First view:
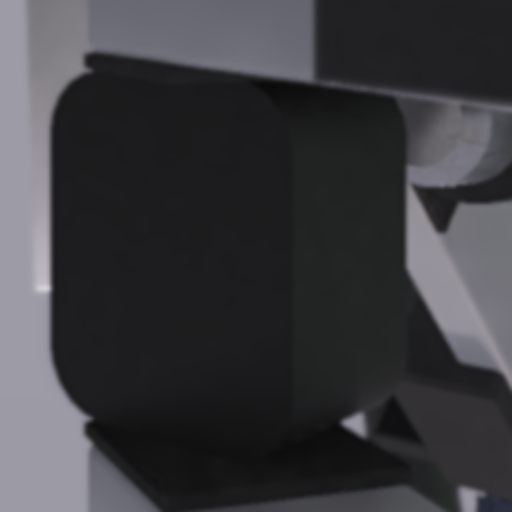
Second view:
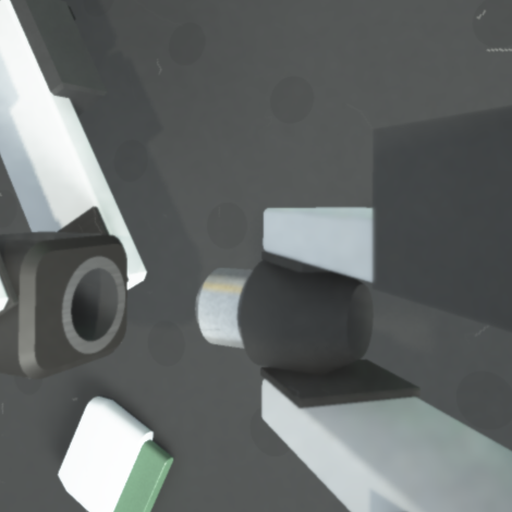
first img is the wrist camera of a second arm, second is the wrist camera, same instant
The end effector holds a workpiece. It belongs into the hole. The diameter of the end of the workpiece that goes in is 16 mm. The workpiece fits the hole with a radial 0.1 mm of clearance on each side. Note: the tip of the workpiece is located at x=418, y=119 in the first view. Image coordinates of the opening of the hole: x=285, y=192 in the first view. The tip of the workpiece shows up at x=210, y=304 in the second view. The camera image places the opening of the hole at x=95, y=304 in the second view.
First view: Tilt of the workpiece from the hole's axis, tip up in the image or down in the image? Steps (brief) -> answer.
Tip at x=418, y=119
20 mm back along its center line: x=493, y=118
If it were straight, that would be at x=493, y=108
The difference has a component of 9.5 px down in the image
At about 7.82 px/mm, that's 9.5 / 7.82 = 1.2 mm
Its back end leans asin(1.2 / 20) = 3° that way, so its tip points up in the image
Answer: up
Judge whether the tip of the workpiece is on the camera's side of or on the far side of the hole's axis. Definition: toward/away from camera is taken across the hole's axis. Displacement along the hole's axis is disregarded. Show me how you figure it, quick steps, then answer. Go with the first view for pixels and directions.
The first view: tip at x=418, y=119, hole at x=285, y=192
The second view: tip at x=210, y=304, hole at x=95, y=304
Let g be the gap along the axis, d the offset away from the first view's camera, and s the offset downward in the first view
s ≈ -5.4 mm
In the first view it looks 17.0 mm out along the axis: 0.56 g - 0.83 d - 0.03 s = 17.0
In the second view it looks 23.8 mm out along the axis: 0.78 g - 0.01 d - 0.63 s = 23.8
Solving: g = 26.1 mm, d = -2.7 mm
Answer: camera's side
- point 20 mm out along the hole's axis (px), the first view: x=381, y=173
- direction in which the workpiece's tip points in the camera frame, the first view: [-0.68, -0.06, -0.73]
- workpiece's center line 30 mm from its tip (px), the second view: x=340, y=319
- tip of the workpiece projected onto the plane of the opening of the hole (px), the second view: x=112, y=294
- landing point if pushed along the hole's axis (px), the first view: x=296, y=137
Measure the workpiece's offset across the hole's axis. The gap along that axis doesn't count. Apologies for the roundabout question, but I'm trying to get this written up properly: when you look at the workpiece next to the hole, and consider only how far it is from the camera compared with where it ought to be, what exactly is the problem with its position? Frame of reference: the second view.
It's too far from the camera
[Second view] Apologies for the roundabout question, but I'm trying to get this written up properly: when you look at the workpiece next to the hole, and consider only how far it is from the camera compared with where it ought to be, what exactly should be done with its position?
Move it closer to the camera
